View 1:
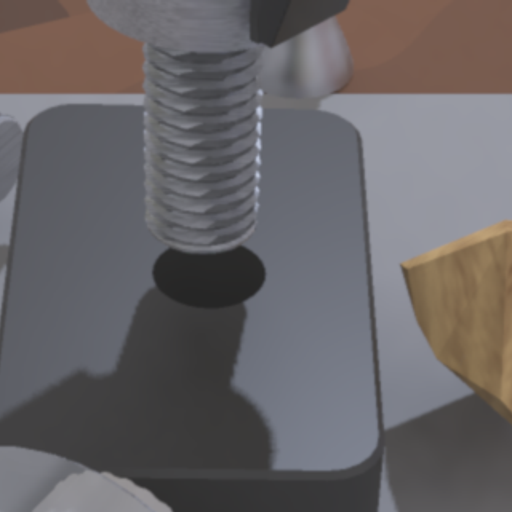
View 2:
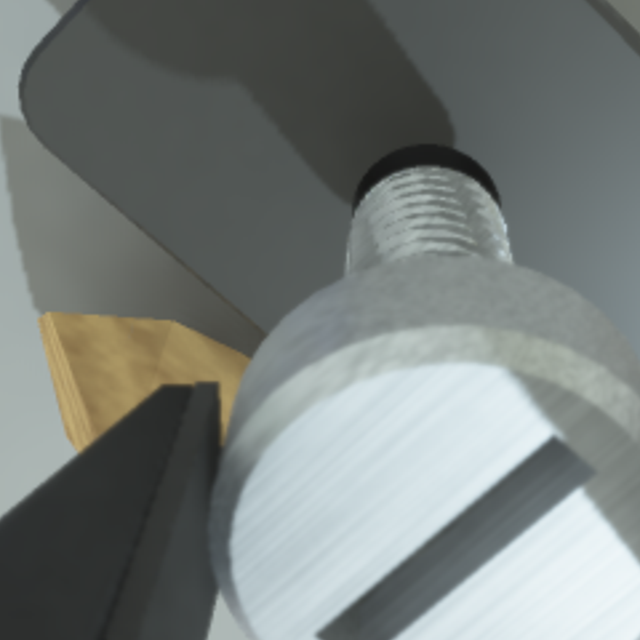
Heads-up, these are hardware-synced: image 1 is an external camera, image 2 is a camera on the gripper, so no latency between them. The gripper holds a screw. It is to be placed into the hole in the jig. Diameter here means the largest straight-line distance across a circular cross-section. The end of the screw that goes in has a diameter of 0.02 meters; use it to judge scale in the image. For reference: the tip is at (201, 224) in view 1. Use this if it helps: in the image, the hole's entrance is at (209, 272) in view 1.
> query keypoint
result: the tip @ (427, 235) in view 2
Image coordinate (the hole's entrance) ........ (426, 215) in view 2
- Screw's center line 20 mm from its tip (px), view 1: (202, 124)
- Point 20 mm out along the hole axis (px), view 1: (209, 180)
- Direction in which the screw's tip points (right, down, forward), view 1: [-0.06, 0.71, 0.70]
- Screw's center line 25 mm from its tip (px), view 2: (435, 338)
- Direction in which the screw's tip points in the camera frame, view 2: [-0.02, -0.33, 0.94]
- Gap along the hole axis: 11.7 mm
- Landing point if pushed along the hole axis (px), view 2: (426, 201)
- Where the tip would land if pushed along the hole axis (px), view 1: (201, 277)
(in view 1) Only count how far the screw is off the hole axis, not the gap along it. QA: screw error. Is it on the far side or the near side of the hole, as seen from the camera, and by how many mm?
Near side, 1.4 mm
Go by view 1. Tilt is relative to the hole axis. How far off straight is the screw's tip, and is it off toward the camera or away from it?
2.3°, toward the camera
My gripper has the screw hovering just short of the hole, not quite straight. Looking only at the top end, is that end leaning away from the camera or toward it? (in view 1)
Away from the camera.
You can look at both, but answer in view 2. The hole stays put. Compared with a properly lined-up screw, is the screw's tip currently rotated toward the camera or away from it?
The tip is rotated 2.0° toward the camera.
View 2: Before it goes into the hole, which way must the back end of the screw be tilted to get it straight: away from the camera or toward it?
The back end must be tilted 2.0° toward the camera.
